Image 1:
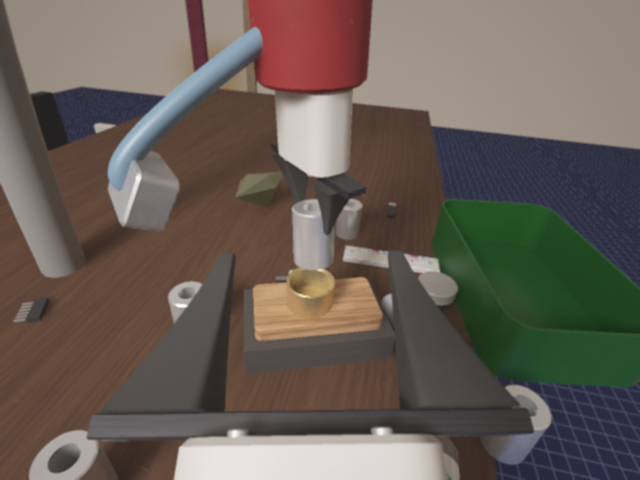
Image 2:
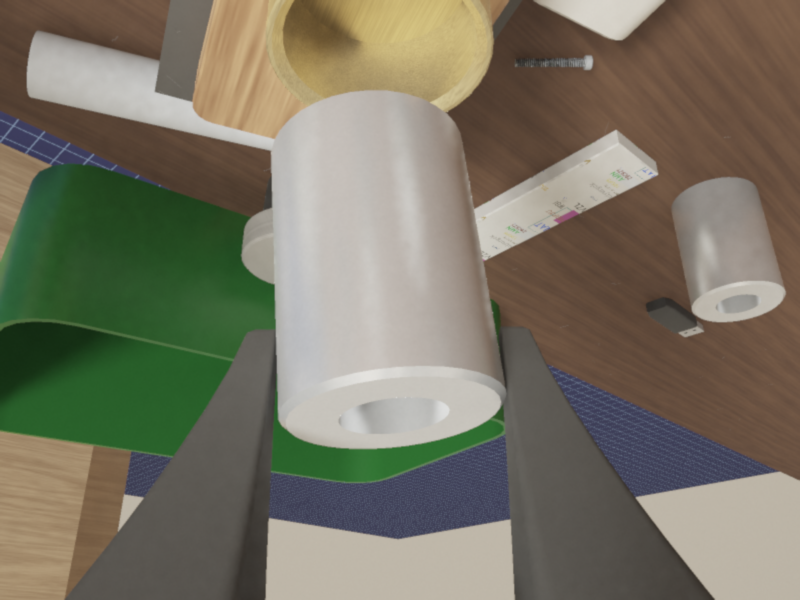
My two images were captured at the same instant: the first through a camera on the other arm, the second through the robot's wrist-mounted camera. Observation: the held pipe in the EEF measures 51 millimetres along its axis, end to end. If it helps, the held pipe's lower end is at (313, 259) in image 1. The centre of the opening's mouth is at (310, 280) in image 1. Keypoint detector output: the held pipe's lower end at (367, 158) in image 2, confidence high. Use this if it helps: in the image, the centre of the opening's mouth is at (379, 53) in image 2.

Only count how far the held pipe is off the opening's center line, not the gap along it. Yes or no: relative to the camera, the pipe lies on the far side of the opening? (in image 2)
Yes
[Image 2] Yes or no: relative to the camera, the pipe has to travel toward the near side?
Yes
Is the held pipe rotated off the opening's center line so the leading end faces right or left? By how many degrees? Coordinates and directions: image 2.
left, 6°
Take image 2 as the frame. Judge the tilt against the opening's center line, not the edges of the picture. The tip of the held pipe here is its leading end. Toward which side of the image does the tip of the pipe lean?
Left
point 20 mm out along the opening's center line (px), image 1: (311, 263)
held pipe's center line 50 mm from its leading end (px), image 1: (313, 208)
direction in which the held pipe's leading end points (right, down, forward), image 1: [-0.01, 0.88, 0.48]
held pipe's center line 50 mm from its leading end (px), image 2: (393, 410)
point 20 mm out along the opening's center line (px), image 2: (379, 129)
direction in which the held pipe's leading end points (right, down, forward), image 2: [-0.10, -0.89, 0.45]
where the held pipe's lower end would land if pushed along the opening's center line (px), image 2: (369, 55)
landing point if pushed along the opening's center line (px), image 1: (312, 281)
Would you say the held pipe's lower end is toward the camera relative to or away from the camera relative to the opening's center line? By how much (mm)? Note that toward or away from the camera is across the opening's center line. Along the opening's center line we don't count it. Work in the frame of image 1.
toward, 1 mm
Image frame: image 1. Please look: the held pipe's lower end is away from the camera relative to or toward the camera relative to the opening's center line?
toward
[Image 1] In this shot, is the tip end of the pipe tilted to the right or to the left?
It's tilted to the right.
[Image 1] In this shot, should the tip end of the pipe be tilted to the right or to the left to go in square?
It should be tilted to the left.
